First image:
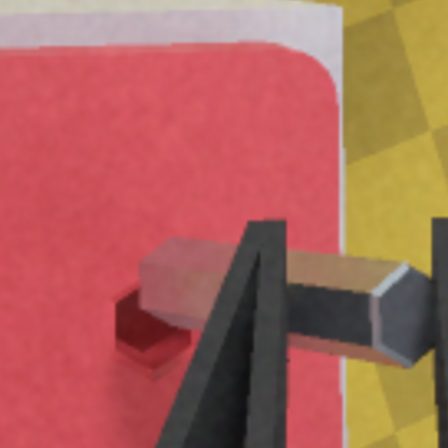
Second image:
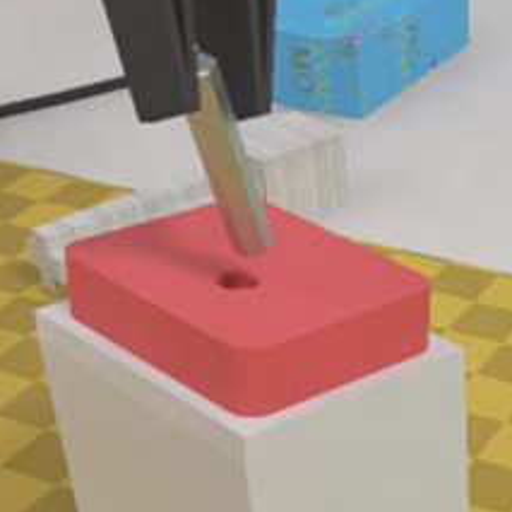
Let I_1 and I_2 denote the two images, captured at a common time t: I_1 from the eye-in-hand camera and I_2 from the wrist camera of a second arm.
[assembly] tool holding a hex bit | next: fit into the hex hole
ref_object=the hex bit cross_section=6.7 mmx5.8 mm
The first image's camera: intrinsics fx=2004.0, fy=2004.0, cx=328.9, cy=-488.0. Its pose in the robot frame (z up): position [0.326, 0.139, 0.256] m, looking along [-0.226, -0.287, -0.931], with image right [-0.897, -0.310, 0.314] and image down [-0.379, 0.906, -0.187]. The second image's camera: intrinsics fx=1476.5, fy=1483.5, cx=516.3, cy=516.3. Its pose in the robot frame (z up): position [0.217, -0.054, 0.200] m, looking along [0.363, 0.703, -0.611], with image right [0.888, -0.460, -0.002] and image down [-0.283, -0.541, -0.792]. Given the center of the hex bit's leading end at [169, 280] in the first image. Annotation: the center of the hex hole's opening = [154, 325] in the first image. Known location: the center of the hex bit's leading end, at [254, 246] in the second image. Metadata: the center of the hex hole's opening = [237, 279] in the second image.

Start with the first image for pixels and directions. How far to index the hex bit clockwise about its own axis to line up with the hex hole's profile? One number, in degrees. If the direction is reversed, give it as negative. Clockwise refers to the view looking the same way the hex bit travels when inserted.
0
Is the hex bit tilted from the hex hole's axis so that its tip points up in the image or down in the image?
Down
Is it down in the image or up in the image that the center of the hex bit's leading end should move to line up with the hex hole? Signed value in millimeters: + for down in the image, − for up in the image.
4.8
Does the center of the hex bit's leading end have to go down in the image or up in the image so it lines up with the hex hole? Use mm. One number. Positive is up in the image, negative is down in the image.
-4.8
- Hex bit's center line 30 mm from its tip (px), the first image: [380, 311]
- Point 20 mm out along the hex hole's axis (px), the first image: [187, 379]
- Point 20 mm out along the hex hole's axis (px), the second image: [233, 160]
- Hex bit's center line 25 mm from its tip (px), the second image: [209, 114]
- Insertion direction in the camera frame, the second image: [-0.07, 0.84, 0.54]
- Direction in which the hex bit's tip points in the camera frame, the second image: [0.12, 0.62, 0.77]
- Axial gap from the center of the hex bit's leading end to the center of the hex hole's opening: 7.4 mm
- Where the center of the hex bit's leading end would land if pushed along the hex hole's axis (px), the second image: [255, 289]
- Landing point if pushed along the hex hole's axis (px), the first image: [157, 264]
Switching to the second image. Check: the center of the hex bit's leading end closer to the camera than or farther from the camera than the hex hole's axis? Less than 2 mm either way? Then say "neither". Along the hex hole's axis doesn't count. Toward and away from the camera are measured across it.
Closer
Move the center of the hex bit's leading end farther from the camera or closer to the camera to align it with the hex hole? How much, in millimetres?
Farther, 3.9 mm
